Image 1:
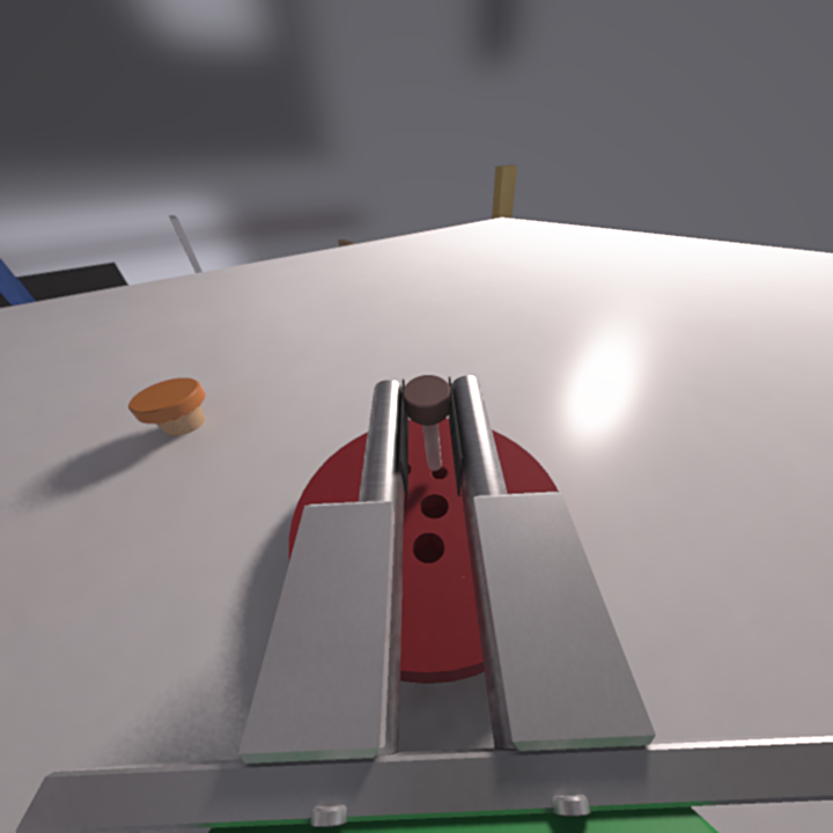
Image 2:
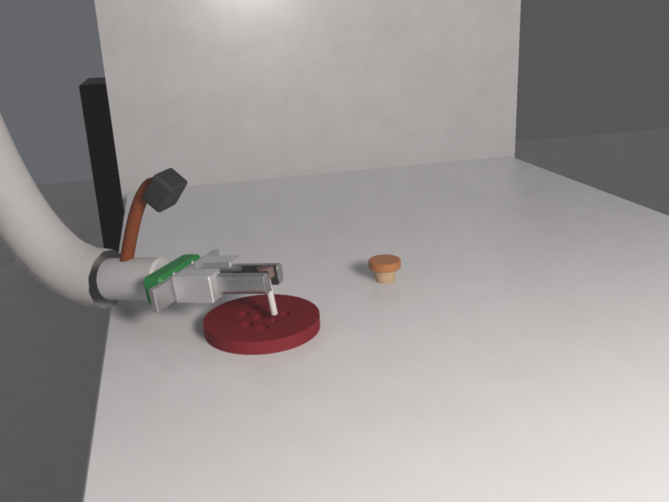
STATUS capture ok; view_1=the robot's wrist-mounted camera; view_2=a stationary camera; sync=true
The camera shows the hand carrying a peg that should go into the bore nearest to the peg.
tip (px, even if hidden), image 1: (434, 465)
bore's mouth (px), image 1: (439, 472)
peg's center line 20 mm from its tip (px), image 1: (431, 439)
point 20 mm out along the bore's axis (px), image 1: (438, 442)
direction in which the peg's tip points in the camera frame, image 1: [0.08, 0.67, 0.74]
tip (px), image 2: (274, 314)
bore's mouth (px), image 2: (273, 320)
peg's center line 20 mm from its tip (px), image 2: (270, 295)
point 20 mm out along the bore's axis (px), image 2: (272, 301)
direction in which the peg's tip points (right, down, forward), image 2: [0.18, 0.96, 0.22]
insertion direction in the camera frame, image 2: [0.04, 0.95, 0.32]
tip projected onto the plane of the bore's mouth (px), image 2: (274, 319)
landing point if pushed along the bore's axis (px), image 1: (434, 472)
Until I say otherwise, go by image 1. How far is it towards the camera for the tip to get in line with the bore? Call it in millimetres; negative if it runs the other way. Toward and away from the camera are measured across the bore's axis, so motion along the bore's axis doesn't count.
0.1
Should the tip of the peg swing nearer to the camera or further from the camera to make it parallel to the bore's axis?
nearer
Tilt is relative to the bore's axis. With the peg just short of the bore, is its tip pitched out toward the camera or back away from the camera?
Back away from the camera
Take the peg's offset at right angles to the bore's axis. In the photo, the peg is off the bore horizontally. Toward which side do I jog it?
The right side
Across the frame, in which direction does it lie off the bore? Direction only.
left
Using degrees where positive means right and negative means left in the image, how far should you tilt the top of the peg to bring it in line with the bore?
2°
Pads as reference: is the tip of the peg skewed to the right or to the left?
right
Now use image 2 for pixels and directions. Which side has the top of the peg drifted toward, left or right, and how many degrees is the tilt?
Left, 7°
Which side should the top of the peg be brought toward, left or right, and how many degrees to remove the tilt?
Right, 7°
